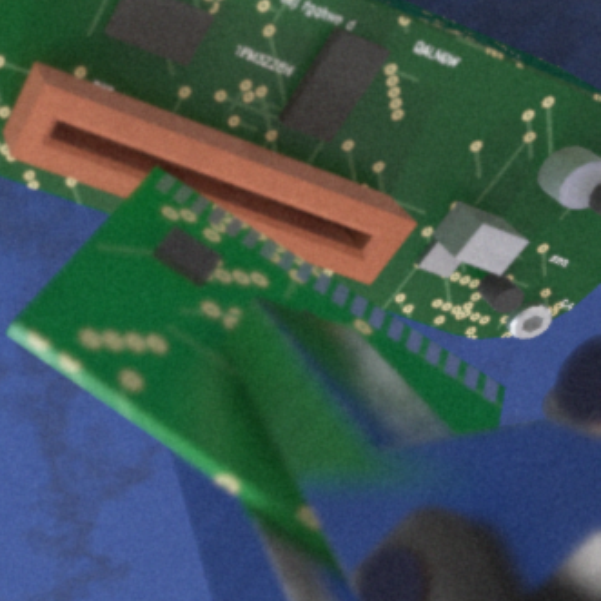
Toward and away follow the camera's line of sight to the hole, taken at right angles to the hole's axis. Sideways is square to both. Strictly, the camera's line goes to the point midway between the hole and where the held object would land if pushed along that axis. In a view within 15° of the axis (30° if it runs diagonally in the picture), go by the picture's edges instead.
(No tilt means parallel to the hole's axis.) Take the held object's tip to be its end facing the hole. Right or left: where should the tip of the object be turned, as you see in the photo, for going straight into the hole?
left
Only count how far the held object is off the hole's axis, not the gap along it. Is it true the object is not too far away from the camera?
No
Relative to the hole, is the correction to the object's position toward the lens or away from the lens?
Toward the lens
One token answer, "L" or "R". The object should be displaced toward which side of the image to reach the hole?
L
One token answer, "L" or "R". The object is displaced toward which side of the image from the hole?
R
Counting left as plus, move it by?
3.2 mm
